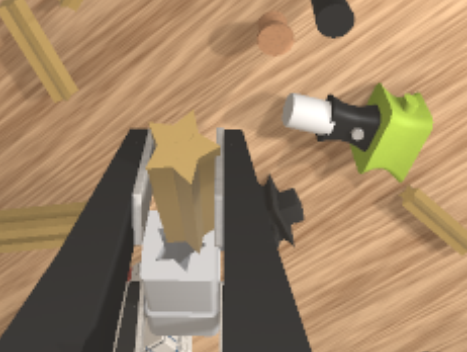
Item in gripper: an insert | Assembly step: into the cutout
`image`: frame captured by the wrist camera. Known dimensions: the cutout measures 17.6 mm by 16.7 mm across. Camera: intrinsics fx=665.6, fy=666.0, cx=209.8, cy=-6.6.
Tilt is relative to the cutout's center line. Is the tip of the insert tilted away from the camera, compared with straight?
Yes

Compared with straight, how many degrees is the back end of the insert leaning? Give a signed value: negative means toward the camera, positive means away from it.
-9.6°

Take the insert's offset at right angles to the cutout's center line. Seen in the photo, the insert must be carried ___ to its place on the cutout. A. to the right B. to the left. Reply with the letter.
B

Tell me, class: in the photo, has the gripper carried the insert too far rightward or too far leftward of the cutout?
It has carried it too far rightward.

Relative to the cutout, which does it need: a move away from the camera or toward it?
away

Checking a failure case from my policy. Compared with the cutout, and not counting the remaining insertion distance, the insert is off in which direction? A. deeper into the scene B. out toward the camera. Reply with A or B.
B
